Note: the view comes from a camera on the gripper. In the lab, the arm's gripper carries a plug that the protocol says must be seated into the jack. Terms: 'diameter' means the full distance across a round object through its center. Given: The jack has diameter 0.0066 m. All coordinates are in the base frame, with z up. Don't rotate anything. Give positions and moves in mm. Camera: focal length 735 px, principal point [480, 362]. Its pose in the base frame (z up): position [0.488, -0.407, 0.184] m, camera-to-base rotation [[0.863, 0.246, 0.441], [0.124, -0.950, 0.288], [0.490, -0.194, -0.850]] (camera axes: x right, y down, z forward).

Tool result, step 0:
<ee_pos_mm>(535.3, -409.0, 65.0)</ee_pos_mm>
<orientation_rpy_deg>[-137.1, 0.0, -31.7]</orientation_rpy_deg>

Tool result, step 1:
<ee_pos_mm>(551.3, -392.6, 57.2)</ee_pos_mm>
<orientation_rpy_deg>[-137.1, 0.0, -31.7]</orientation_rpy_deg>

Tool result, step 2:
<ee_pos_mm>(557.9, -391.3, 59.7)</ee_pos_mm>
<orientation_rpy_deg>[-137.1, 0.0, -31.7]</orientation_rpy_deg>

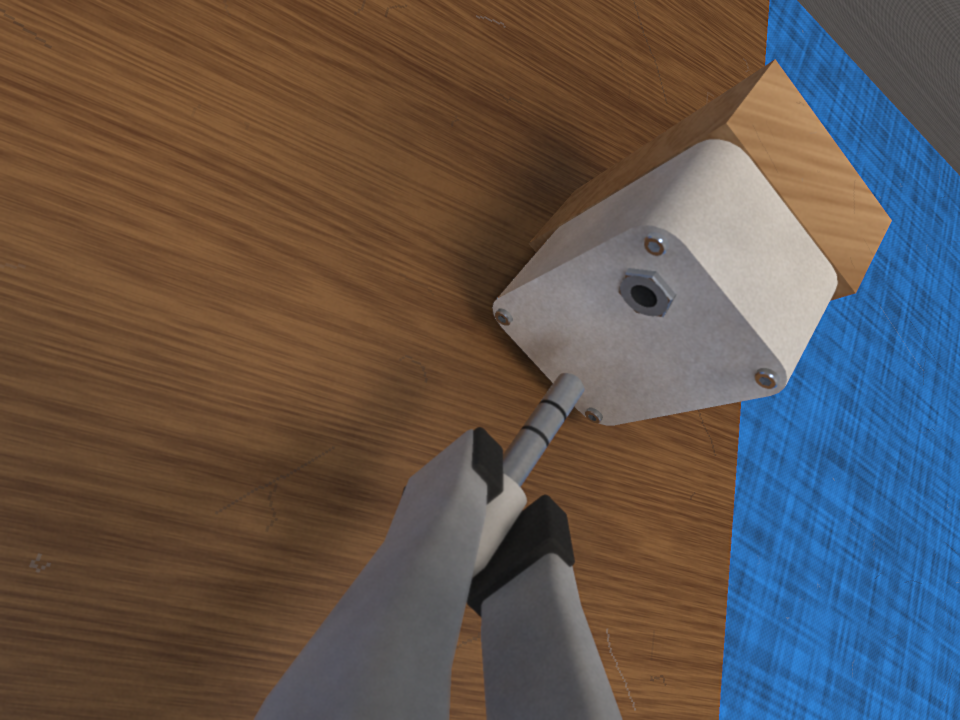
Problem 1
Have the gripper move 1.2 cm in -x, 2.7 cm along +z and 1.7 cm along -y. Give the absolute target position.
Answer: (545.9, -408.3, 86.7)
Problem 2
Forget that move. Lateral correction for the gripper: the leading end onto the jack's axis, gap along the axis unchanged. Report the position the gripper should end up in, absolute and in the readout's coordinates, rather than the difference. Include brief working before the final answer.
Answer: Now at (557.9, -391.3, 59.7)
Move by (0.2, -0.1, 4.0)
x: 557.9 + 0.2 = 558.1
y: -391.3 - 0.1 = -391.4
z: 59.7 + 4.0 = 63.7
Final answer: (558.1, -391.4, 63.7)
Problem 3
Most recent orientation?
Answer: [-137.1, 0.0, -31.7]
